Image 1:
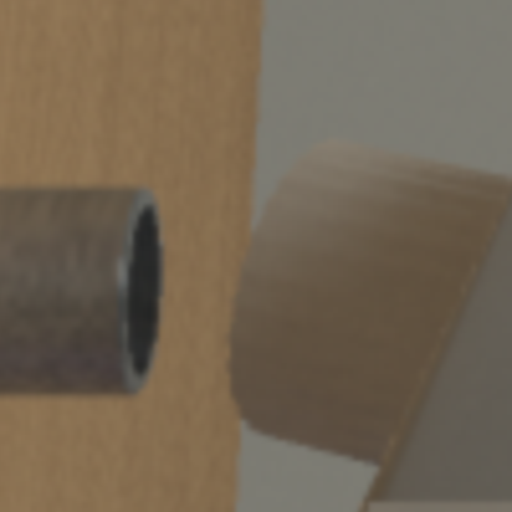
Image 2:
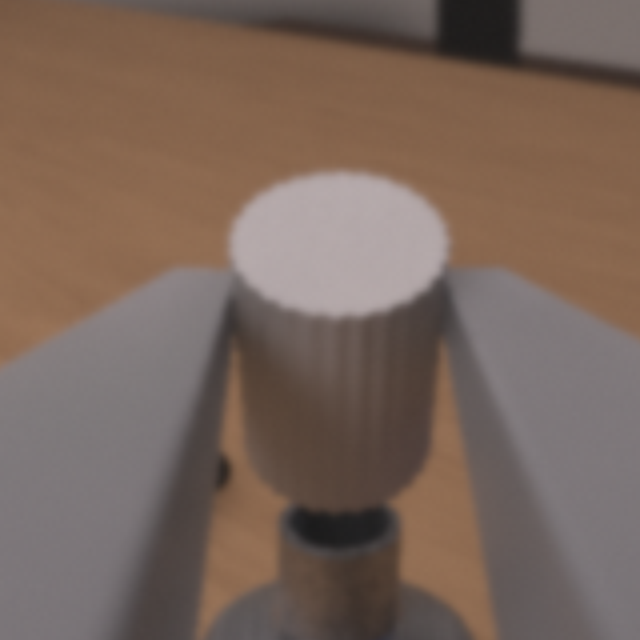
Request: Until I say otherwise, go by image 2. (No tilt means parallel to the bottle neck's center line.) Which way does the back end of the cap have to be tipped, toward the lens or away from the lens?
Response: Away from the lens
